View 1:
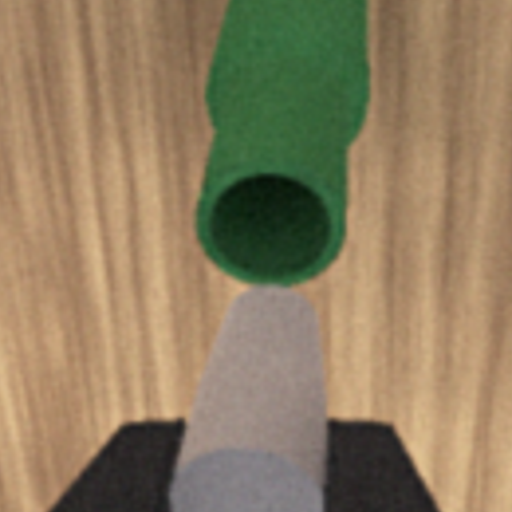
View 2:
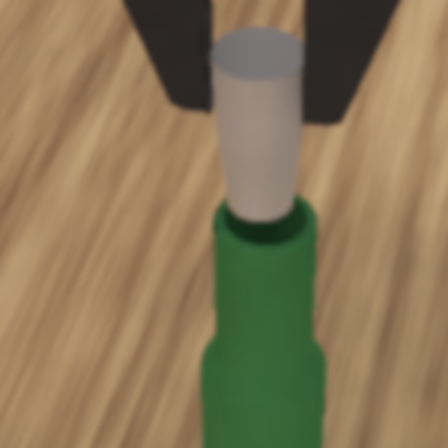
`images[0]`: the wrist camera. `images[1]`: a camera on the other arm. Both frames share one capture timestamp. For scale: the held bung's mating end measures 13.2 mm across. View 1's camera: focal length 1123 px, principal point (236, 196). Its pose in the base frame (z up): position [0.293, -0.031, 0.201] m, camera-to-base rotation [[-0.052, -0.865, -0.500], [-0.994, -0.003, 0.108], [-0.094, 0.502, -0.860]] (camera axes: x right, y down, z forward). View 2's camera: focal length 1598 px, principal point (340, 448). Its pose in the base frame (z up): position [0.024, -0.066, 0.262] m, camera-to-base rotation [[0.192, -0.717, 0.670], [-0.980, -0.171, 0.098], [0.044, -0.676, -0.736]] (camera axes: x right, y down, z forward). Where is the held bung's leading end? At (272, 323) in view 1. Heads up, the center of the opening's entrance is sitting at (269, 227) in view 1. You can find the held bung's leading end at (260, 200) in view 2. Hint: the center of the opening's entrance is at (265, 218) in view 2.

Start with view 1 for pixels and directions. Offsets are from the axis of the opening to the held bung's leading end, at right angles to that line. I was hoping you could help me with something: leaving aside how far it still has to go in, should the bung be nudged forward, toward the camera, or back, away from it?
forward

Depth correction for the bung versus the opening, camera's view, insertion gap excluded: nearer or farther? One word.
nearer

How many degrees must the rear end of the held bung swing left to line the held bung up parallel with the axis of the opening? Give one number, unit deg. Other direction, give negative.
-1

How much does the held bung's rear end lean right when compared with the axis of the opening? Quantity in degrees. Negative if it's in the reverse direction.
-1
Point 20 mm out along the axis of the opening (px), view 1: (256, 333)
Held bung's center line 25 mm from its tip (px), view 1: (249, 489)
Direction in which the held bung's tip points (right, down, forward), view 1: [0.11, -0.50, 0.86]
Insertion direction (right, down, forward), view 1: [0.09, -0.50, 0.86]
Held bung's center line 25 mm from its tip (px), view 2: (258, 65)
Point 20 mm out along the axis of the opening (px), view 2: (266, 117)
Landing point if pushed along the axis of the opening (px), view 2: (259, 244)
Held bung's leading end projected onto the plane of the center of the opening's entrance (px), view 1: (277, 276)
